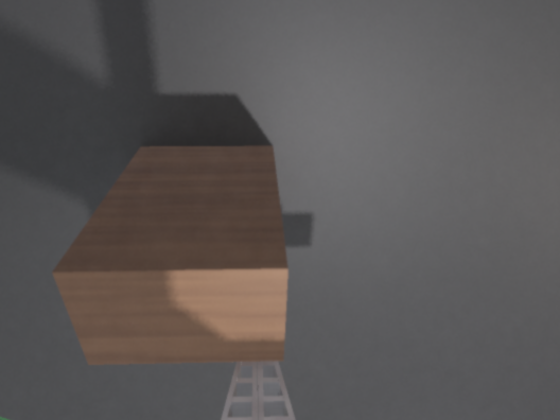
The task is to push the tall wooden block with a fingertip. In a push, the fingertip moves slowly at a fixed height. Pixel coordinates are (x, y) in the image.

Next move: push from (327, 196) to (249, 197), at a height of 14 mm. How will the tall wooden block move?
It slides along with almost no turn.
